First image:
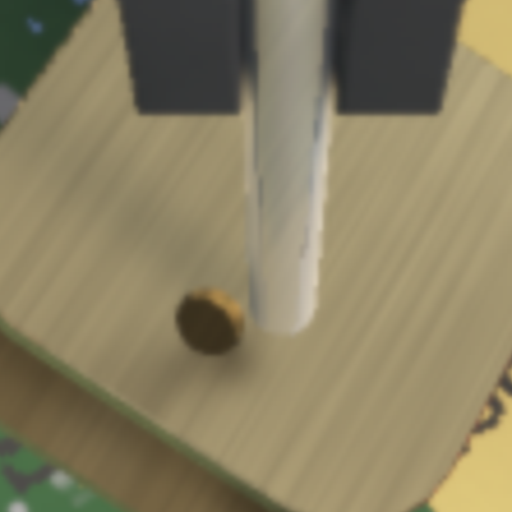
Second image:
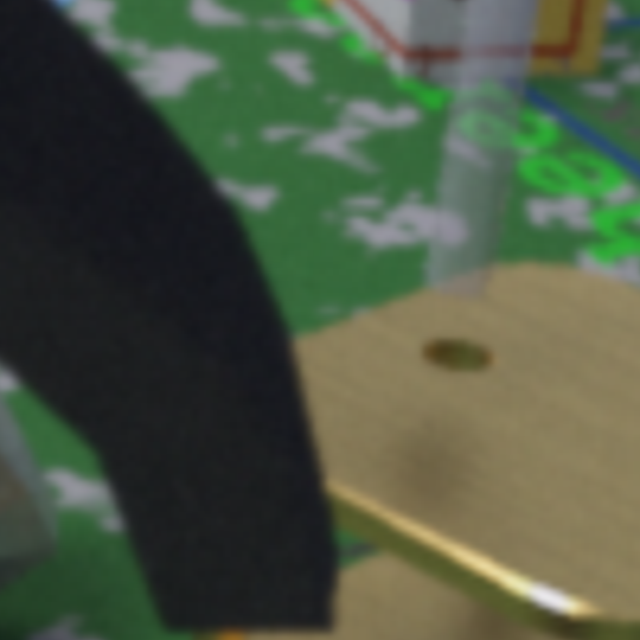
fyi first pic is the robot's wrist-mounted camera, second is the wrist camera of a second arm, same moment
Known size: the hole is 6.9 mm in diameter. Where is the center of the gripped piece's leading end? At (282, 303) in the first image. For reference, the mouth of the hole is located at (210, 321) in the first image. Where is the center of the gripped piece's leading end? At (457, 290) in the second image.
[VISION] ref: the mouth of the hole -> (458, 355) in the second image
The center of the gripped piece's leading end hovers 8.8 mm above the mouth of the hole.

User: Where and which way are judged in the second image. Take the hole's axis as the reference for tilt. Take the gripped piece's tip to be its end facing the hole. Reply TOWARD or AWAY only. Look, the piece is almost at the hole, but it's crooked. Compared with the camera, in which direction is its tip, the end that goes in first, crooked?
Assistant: TOWARD
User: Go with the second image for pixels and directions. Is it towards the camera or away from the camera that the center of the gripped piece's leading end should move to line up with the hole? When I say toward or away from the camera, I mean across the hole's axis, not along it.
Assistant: Away
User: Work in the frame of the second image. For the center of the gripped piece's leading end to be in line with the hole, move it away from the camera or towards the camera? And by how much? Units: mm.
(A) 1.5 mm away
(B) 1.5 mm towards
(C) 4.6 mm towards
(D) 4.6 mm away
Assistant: D
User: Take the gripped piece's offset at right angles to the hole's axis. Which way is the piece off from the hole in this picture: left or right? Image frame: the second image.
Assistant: left
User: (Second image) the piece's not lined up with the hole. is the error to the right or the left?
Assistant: to the left
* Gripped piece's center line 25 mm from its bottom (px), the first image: (284, 212)
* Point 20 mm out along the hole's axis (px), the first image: (268, 257)
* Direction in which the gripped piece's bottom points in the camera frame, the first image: [0.00, 0.42, 0.91]
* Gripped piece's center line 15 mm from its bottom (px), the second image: (483, 128)
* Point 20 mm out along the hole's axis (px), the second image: (485, 160)
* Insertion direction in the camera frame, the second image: [-0.15, 0.86, 0.48]
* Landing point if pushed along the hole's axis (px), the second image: (445, 375)
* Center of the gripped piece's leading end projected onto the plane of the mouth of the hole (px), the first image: (256, 329)
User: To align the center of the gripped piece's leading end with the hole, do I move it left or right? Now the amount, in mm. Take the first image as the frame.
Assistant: 4.7 mm left
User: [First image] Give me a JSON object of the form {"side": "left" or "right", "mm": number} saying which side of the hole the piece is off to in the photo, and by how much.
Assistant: {"side": "right", "mm": 4.7}
